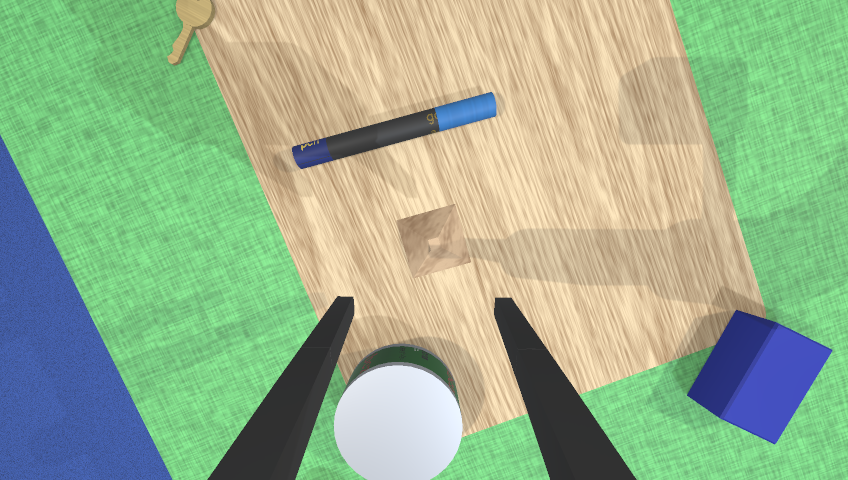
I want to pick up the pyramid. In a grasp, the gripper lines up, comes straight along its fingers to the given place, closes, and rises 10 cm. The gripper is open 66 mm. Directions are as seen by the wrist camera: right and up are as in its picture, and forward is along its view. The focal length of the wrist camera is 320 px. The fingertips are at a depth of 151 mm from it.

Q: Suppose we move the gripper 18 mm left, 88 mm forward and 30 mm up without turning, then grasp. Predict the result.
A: A finger hits the pyramid on the way in.
